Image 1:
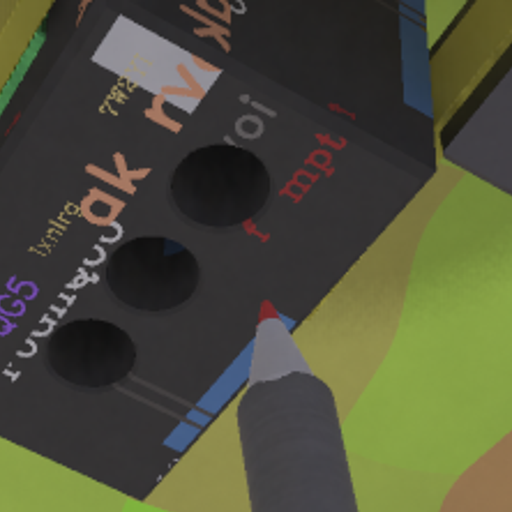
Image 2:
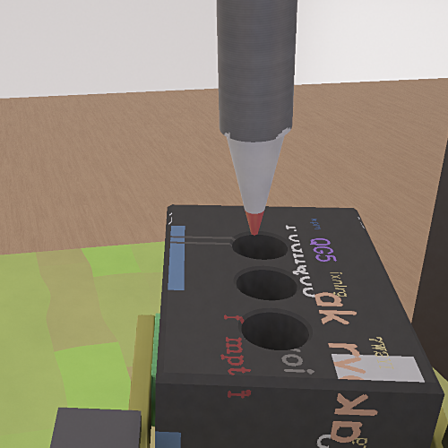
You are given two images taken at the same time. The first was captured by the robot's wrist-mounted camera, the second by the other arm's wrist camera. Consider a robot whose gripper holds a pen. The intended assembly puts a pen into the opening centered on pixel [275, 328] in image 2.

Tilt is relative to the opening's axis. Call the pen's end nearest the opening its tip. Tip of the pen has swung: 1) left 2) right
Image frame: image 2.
2
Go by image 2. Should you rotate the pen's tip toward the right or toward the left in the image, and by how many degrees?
Toward the left, 3°
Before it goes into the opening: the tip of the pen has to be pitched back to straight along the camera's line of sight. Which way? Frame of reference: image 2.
Toward the lens
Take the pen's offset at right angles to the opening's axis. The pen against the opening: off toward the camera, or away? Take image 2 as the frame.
toward the camera
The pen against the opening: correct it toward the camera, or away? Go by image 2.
away
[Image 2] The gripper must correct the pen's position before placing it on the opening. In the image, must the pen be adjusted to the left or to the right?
To the right
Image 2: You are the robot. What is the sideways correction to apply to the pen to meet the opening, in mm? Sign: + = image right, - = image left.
+4.7 mm
